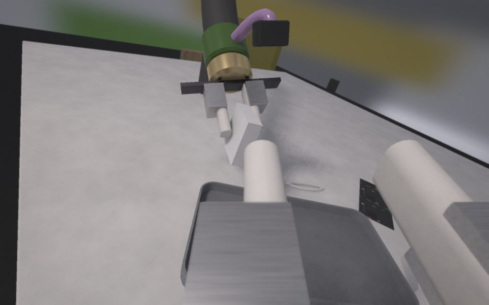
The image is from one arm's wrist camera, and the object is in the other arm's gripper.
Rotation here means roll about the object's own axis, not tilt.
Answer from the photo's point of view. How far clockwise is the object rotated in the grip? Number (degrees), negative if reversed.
19
